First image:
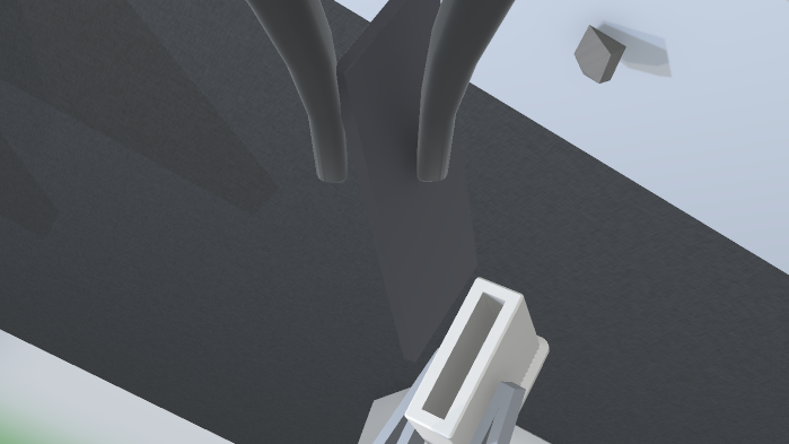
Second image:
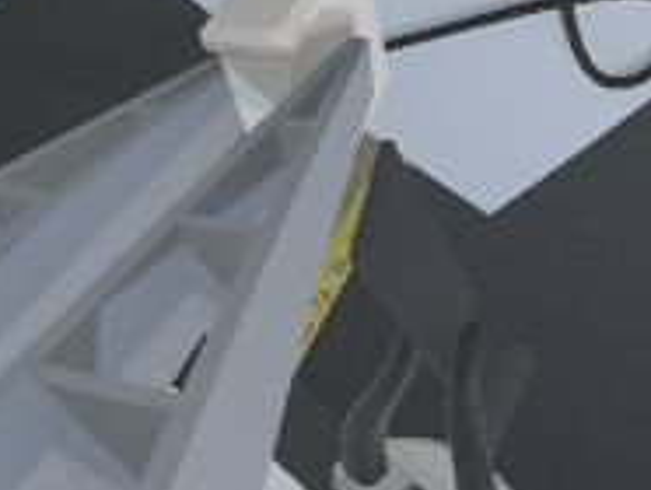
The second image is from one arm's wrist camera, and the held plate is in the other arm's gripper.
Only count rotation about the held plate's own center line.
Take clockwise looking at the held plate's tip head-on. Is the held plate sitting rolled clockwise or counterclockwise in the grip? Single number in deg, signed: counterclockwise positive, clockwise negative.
+30.8
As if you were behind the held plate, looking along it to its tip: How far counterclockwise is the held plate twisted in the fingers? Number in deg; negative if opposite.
-30.8
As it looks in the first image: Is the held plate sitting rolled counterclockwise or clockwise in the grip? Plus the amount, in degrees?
Clockwise, 30.8 deg
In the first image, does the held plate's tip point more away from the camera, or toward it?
Away
